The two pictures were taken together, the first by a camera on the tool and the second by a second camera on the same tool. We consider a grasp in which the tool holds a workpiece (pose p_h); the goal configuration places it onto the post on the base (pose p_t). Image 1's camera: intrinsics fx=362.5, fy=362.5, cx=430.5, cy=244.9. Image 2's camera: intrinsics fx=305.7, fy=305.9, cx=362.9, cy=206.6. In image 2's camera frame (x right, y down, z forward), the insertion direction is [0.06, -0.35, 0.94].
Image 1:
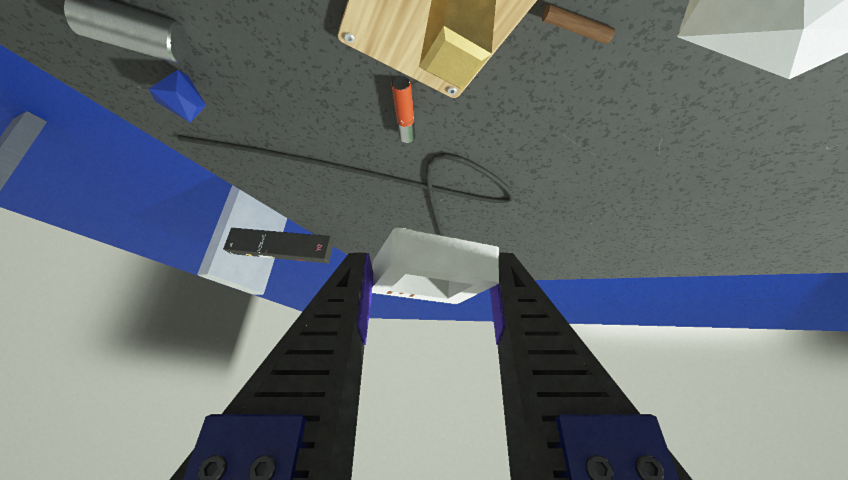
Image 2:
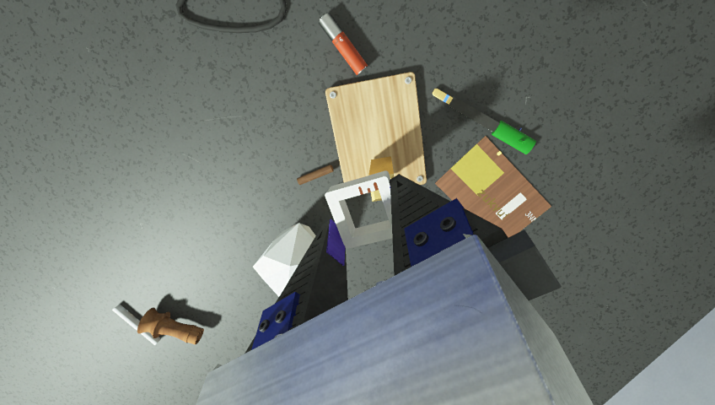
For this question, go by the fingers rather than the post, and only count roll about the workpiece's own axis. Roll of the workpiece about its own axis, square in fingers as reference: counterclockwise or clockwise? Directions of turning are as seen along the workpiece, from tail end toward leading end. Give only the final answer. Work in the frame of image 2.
clockwise

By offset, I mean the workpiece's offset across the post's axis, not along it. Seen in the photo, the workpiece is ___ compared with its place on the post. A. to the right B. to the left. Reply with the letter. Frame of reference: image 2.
B

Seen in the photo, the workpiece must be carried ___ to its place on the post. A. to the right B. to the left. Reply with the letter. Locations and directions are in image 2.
A

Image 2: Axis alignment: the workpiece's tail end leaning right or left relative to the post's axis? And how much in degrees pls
4° left

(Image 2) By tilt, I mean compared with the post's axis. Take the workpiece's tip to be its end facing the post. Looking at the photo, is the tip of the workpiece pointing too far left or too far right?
It's pointing too far right.

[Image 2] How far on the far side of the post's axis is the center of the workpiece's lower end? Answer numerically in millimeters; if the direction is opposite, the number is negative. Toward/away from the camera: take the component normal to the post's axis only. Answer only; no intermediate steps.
-9

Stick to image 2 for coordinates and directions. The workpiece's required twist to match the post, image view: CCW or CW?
CW

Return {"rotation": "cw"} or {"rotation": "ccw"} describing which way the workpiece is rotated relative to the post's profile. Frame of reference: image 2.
{"rotation": "ccw"}

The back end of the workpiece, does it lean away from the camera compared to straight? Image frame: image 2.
Yes

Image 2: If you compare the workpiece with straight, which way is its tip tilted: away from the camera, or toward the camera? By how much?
Toward the camera, 2 degrees
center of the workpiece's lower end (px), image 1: (431, 254)
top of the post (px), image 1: (453, 65)
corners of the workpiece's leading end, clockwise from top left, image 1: (394, 225), (500, 246), (457, 274), (372, 260)
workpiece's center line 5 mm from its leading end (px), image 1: (430, 271)
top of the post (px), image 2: (382, 188)
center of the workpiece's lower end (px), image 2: (367, 206)
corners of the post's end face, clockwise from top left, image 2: (371, 181), (391, 178), (393, 196), (375, 199)
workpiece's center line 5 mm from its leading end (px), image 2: (366, 210)
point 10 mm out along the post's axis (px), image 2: (383, 193)
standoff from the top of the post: 57 mm
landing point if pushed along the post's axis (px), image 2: (371, 174)
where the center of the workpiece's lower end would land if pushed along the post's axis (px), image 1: (452, 95)

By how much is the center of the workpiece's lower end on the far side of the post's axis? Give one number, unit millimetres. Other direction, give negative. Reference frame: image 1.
12

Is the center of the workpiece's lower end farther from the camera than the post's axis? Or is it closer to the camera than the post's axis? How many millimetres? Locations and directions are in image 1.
12 mm farther
